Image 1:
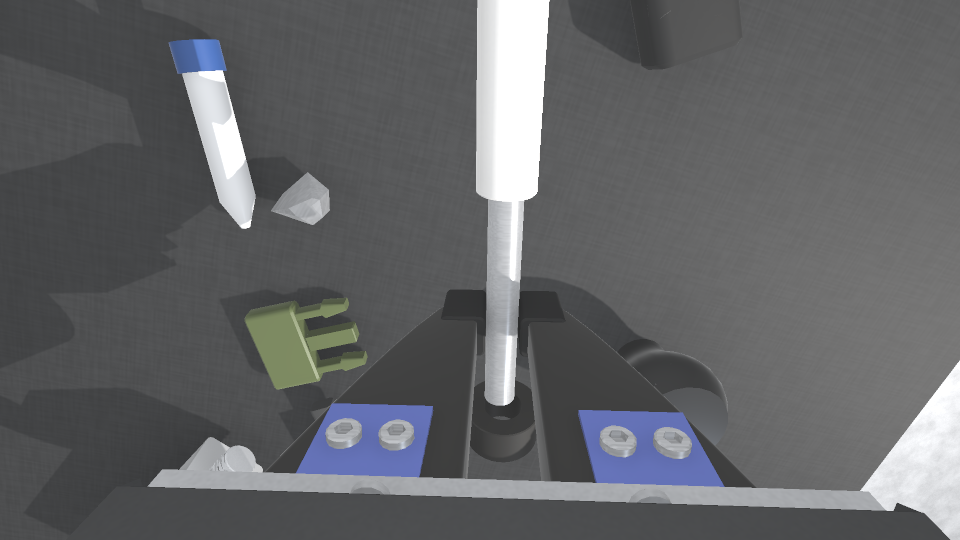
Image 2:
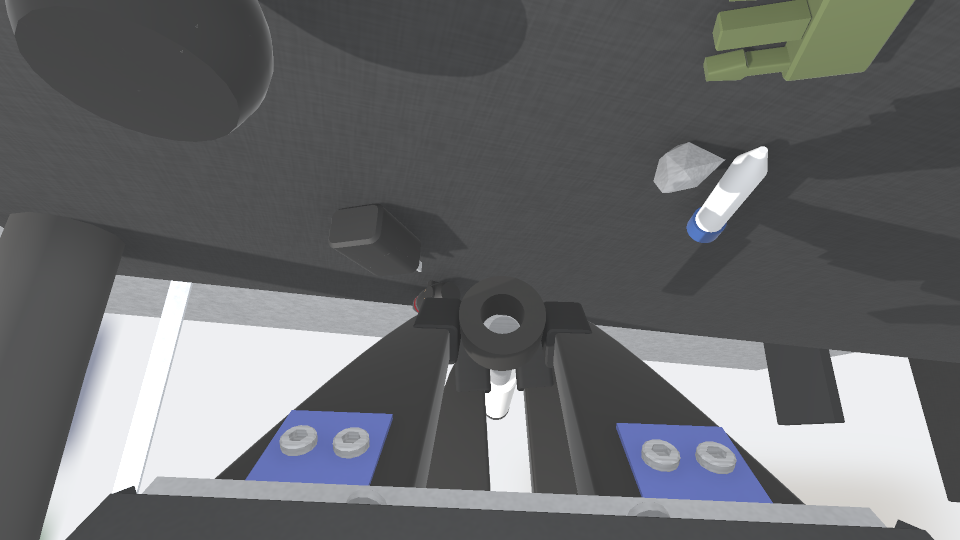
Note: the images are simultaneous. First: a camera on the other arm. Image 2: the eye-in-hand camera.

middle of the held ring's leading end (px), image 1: (502, 404)
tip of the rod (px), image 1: (499, 395)
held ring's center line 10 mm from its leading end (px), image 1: (501, 427)
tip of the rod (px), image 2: (504, 331)
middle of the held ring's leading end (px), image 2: (501, 332)
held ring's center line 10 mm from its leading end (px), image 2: (502, 315)
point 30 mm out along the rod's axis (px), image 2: (508, 291)
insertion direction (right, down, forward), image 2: [0.02, 0.40, 0.92]
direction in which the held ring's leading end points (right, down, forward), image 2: [0.01, 0.52, 0.85]
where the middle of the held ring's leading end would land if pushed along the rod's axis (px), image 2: (500, 335)
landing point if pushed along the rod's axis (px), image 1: (502, 398)
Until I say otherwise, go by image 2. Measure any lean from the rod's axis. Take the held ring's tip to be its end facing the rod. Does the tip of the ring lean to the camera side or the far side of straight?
It leans to the camera side, by 8°.
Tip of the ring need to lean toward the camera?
No
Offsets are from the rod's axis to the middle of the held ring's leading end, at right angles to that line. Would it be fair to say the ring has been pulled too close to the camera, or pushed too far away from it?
pulled
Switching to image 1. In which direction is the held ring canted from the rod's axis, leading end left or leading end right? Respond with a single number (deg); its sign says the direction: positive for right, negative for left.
+1
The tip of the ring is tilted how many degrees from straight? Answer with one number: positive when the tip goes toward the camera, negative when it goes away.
+8°
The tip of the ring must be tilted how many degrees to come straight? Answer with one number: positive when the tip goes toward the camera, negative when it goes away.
-8°
